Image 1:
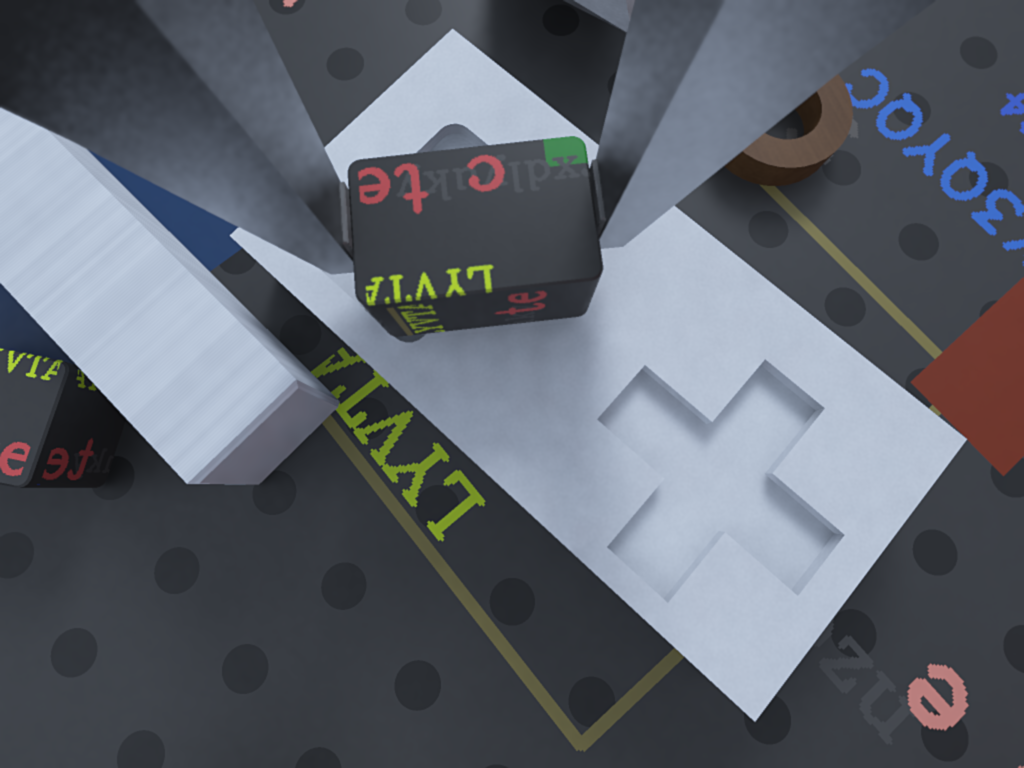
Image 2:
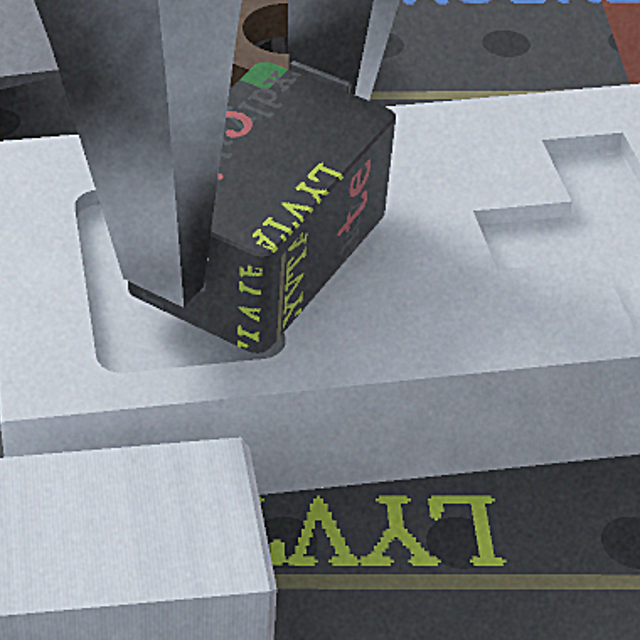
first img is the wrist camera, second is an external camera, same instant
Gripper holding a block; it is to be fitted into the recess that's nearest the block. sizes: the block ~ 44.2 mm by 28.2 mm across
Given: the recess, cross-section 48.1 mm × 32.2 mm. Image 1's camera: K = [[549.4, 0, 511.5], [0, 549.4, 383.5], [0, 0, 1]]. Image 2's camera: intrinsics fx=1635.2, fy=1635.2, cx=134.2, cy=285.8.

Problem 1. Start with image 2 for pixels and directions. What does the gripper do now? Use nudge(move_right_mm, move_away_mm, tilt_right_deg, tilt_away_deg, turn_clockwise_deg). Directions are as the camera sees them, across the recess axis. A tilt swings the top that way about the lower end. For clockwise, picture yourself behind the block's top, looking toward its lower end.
nudge(-14.8, -2.8, 0, 2, -42)

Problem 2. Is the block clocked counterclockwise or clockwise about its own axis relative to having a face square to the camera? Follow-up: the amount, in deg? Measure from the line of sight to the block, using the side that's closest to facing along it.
30° clockwise
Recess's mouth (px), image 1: [432, 228]
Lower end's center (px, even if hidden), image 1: [481, 265]
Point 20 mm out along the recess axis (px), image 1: [418, 180]
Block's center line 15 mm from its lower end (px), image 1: [476, 236]
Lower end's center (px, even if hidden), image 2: [259, 251]
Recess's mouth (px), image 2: [175, 269]
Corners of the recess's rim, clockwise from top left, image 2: [72, 191], [242, 176], [290, 356], [98, 375]
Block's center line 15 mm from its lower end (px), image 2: [262, 187]
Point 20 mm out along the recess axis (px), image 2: [174, 181]
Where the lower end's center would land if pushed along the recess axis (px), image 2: [258, 260]
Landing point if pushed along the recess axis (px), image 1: [482, 269]

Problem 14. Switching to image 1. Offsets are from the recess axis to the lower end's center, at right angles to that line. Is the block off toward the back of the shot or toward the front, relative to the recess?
Toward the front

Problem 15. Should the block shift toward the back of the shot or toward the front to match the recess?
Toward the back
